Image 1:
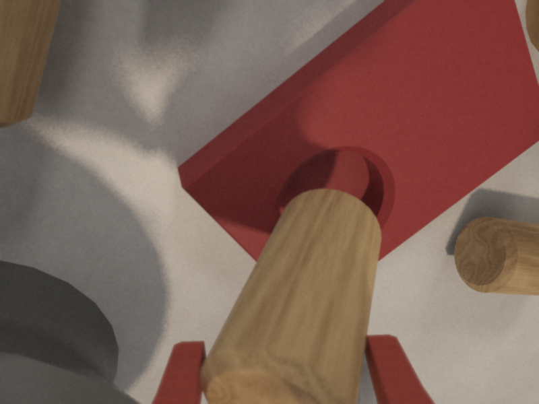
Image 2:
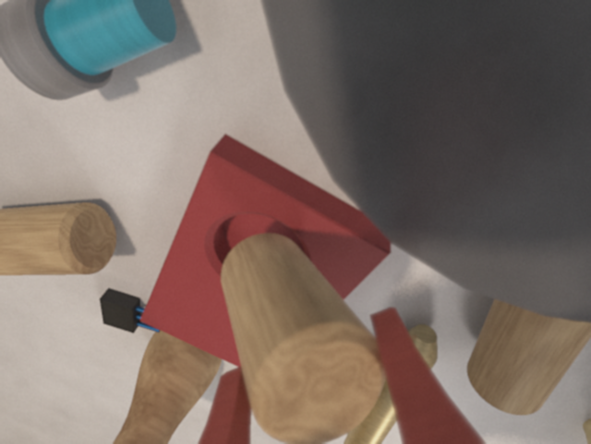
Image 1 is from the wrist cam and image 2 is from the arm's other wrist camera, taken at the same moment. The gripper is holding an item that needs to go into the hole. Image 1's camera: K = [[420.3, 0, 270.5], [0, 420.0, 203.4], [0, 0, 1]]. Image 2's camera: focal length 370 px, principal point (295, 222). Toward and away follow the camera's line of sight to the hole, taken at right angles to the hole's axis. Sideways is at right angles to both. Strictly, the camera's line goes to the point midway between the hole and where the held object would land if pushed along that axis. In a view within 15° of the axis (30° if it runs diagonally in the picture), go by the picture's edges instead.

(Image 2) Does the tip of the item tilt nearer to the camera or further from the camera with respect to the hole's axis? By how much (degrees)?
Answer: Further, 28°
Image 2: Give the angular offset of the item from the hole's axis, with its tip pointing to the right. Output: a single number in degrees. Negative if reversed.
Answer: -19
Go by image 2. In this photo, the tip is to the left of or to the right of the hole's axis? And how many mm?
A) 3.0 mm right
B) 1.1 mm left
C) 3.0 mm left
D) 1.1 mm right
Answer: A
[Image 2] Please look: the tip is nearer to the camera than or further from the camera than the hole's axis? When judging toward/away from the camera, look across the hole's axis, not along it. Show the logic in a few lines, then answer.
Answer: Image 2: tip at (263, 271), hole at (256, 257)
Image 1: tip at (330, 228), hole at (336, 207)
Let g be the gap along the axis, d the offset away from image 2's camera, and s the offset to the right in image 2
s ≈ 3.0 mm
In image 2 it looks 2.7 mm out along the axis: 0.71 g + 0.71 d - 0.01 s = 2.7
In image 1 it looks -4.0 mm across the axis (right is positive): 1.0 d - 0.08 s = -4.0
Solving: g = 7.6 mm, d = -3.8 mm
Final answer: Nearer
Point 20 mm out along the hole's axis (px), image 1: (376, 253)
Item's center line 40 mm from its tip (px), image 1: (281, 378)
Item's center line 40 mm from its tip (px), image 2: (313, 369)
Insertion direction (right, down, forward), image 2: [0.19, -0.58, 0.79]
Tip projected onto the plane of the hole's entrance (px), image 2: (270, 252)
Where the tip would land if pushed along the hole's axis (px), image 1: (317, 212)
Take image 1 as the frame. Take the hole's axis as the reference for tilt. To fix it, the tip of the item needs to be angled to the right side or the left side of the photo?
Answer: It needs to be angled to the left side.
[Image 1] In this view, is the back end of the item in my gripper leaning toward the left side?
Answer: Yes
